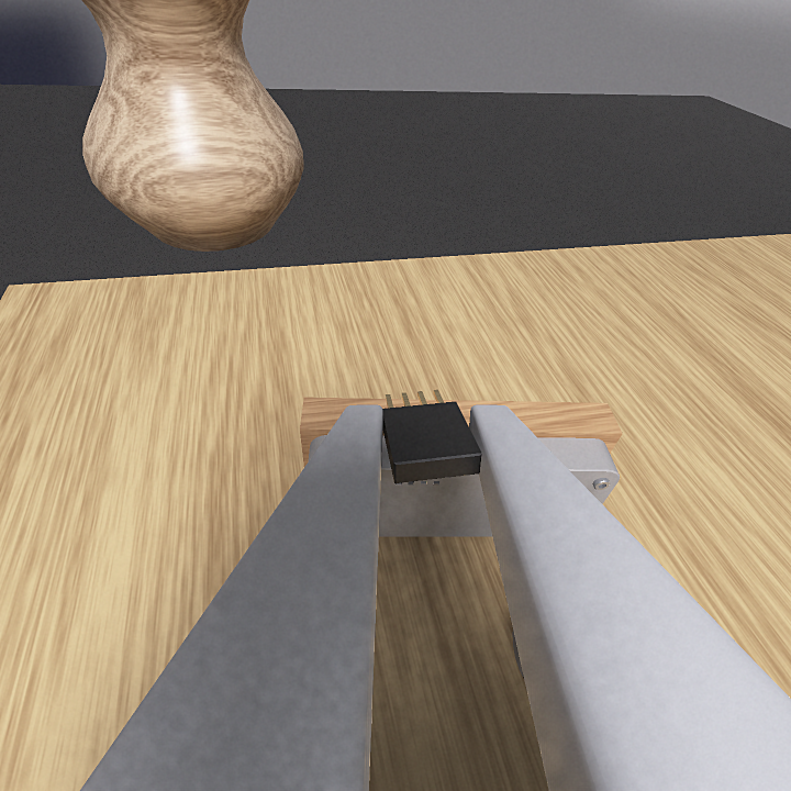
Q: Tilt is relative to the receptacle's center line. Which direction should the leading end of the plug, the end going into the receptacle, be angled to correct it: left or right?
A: right

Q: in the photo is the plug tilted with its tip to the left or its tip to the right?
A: left

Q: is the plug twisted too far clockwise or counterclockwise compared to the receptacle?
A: counterclockwise

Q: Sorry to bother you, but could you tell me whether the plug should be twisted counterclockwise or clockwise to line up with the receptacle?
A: Clockwise

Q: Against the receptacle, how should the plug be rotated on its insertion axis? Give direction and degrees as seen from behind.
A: Clockwise 4°

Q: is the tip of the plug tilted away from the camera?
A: yes

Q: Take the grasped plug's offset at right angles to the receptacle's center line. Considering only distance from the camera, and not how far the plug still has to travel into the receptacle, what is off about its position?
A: It is too close to the camera
